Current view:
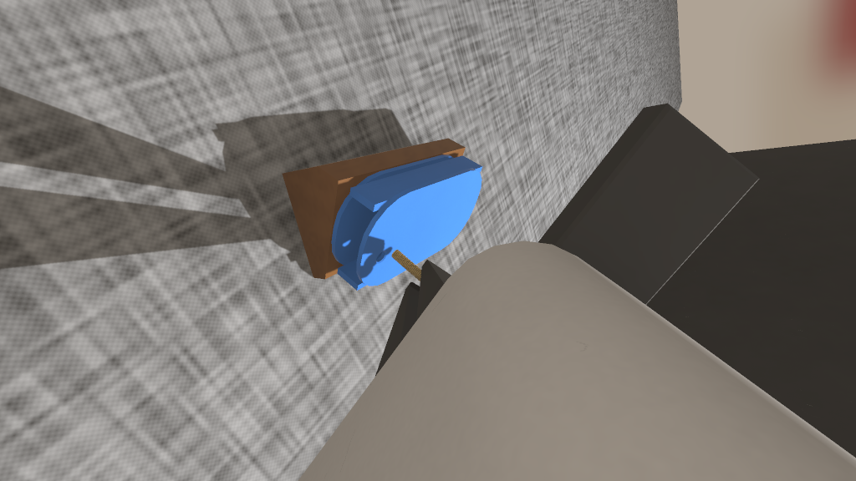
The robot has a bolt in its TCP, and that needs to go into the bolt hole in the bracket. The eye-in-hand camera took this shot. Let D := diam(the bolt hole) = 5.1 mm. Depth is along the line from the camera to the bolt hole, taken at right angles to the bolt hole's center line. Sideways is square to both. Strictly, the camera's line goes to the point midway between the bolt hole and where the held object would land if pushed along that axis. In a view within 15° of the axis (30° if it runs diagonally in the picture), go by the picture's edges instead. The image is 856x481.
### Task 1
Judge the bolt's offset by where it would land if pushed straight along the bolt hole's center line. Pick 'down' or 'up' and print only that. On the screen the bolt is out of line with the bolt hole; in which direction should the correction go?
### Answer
down

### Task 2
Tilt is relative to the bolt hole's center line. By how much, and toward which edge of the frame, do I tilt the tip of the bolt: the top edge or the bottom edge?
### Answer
3° toward the bottom edge

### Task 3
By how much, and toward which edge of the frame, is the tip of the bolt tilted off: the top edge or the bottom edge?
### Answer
3° toward the top edge

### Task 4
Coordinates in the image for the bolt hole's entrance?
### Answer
(381, 257)

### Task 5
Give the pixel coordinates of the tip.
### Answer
(394, 253)

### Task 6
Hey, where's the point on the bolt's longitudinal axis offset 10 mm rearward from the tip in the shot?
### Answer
(413, 269)

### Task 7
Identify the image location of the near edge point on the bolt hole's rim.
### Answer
(379, 255)

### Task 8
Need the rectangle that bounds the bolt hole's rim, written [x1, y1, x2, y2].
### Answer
[376, 251, 386, 262]

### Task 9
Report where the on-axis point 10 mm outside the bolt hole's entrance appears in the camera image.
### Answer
(400, 271)

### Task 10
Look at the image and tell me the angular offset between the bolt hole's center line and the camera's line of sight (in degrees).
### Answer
62°

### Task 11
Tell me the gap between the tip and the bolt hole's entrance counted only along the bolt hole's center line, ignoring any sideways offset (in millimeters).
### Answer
2.3 mm

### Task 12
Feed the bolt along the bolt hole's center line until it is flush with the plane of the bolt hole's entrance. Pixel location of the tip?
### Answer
(390, 250)

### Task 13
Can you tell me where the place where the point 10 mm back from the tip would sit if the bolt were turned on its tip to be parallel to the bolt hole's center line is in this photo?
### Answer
(413, 267)
